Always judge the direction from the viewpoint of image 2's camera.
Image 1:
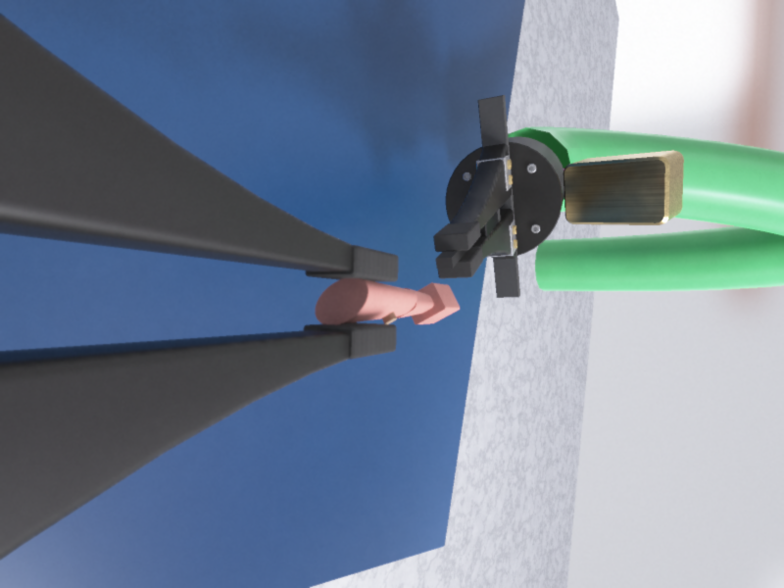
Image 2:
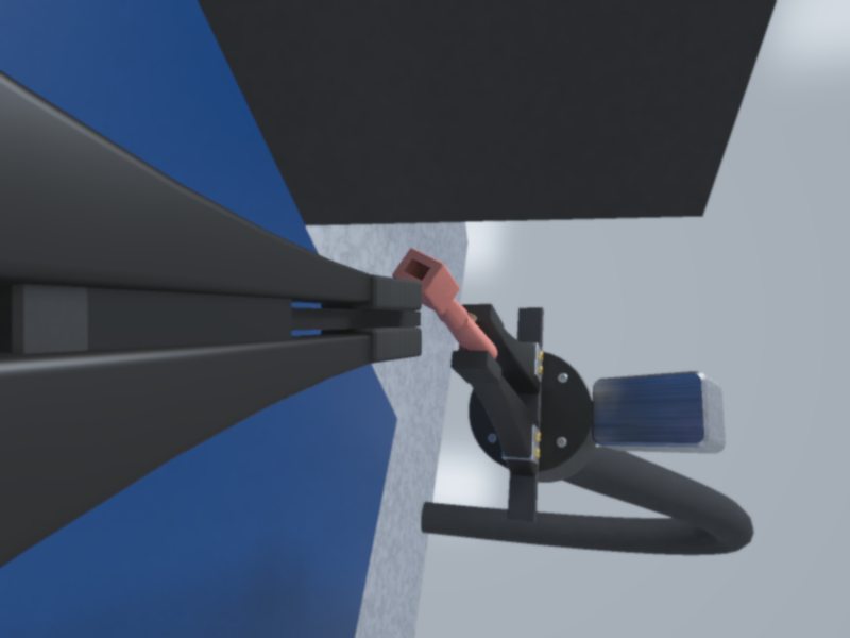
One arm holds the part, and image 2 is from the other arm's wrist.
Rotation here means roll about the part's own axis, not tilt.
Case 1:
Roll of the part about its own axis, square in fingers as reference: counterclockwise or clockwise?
Clockwise
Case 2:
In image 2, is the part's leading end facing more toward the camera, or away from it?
Toward
